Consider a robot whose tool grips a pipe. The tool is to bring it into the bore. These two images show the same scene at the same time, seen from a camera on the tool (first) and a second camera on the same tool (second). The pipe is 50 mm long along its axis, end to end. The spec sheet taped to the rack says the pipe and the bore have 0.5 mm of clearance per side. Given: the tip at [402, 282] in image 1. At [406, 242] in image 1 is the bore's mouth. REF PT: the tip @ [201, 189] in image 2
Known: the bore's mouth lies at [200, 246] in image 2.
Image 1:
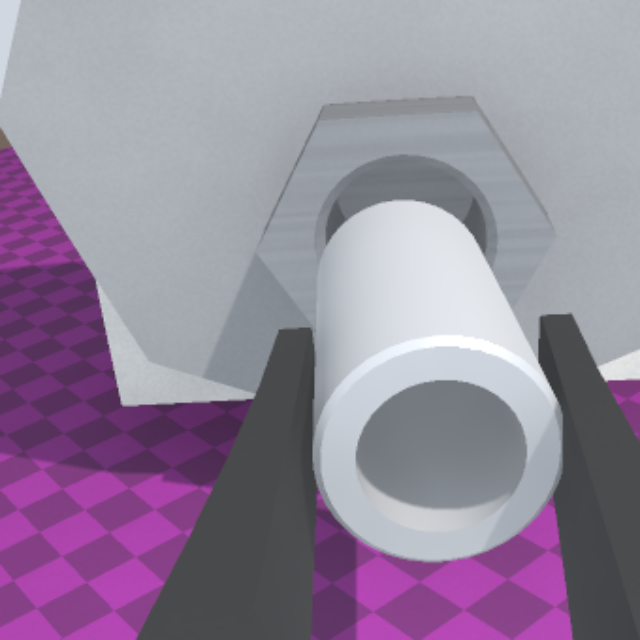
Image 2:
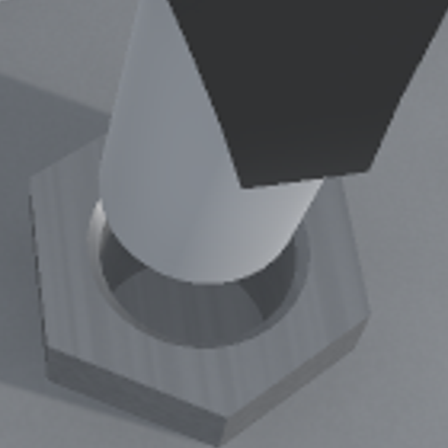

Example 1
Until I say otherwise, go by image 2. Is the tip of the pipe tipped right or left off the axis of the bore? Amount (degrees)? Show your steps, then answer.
Tip at [201, 189]
10 mm back along its center line: [217, 147]
If it were straight, that would be at [209, 141]
The difference has a component of 9.1 px right
At about 9.56 px/mm, that's 9.1 / 9.56 = 1.0 mm
Its rear end leans asin(1.0 / 10) = 6° that way, so its tip points left
=> Left, 6°

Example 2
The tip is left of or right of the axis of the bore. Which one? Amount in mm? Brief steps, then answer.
Tip at [201, 189], bore at [200, 246]
Gap along the axis ≈ 12.6 mm
Pushed straight in, it lands at [191, 241]
Its miss has a component of 9.2 px left
Scale that way ≈ 8.37 px/mm
Offset = 9.2 / 8.37 = 1.1 mm
=> Left, 1.1 mm

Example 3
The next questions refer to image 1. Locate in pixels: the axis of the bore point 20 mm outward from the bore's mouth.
[406, 297]

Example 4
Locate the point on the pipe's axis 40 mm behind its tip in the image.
[431, 410]

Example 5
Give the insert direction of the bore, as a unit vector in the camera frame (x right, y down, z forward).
[0.01, -0.49, 0.87]

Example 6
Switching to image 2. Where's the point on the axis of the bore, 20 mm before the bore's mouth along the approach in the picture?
[216, 158]

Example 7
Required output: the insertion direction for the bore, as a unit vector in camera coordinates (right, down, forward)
[-0.17, 0.44, 0.88]

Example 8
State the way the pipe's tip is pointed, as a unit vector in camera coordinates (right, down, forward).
[-0.26, 0.38, 0.89]

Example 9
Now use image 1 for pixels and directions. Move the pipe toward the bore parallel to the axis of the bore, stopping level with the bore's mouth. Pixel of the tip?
[402, 249]

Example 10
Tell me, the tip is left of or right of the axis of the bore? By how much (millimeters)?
Left, 0.6 mm

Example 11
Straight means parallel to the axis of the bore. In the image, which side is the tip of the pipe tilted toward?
Left
